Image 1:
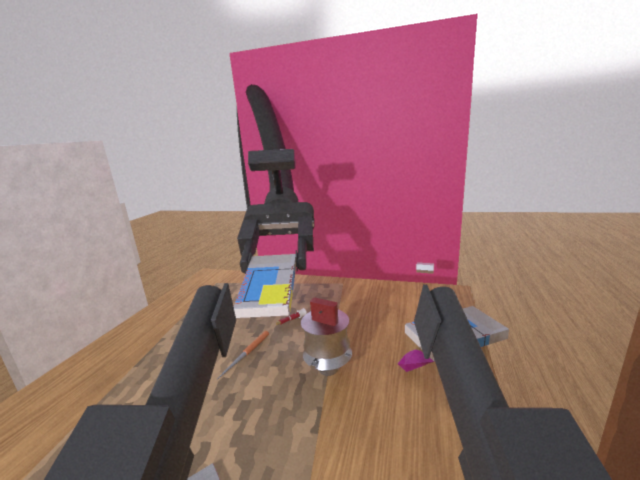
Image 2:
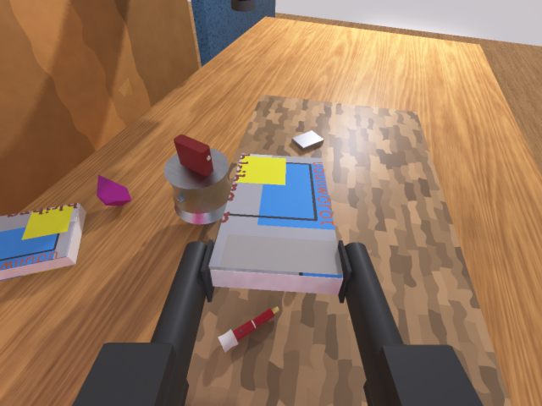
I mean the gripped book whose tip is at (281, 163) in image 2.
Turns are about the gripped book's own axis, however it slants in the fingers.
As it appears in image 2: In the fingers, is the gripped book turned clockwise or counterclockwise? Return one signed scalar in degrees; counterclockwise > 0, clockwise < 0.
-2

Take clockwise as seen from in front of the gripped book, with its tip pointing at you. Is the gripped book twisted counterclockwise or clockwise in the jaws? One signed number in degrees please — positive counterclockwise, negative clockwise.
+2

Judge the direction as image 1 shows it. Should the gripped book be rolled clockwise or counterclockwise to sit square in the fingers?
clockwise
